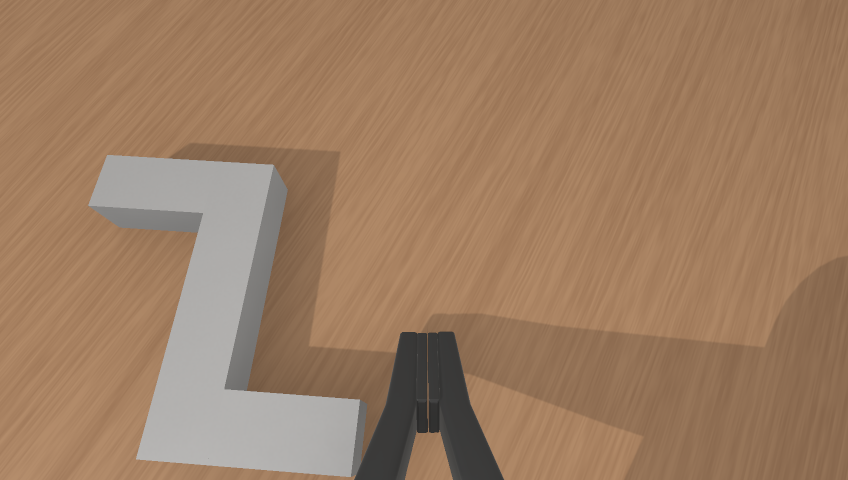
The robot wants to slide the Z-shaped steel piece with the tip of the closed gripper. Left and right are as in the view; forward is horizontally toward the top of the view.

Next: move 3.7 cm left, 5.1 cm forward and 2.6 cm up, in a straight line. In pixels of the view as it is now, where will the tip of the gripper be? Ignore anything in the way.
(276, 121)

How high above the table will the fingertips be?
3.0 cm

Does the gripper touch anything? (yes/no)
no

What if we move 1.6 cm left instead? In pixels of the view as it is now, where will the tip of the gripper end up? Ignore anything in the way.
(365, 347)

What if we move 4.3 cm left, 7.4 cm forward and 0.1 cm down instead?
(290, 112)
